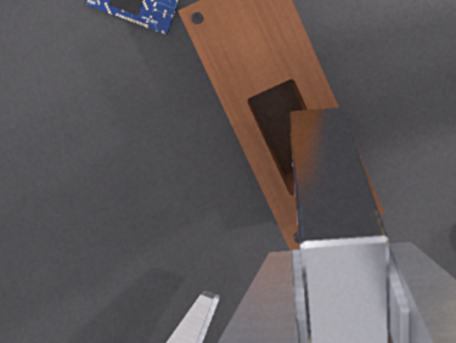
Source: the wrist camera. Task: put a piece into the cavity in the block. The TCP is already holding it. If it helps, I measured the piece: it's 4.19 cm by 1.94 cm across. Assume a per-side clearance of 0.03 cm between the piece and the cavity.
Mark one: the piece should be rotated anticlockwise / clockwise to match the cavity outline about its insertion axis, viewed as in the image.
anticlockwise
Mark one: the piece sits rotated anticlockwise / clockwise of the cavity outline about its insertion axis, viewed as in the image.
clockwise
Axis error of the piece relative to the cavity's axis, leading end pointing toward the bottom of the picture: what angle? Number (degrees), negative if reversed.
-13
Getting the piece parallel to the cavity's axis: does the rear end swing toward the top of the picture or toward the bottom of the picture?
up
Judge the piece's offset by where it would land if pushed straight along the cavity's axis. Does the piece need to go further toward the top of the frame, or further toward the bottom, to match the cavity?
Further toward the top
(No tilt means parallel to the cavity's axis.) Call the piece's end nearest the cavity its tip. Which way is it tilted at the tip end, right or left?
right
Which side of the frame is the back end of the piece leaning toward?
Left
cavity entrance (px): [292, 138]
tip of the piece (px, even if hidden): [318, 161]
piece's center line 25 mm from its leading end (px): [325, 194]
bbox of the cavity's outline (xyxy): [245, 77, 337, 197]
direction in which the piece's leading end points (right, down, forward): [0.01, -0.37, 0.93]
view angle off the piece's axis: 26°
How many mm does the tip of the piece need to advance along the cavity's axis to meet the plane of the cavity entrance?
Hard to tell when looking along the axis: roughly 0 to 21 mm. A side view would help.
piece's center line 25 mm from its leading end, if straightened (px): [328, 177]
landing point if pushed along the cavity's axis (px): [314, 154]
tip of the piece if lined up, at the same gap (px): [295, 144]
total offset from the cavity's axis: 11.0 mm
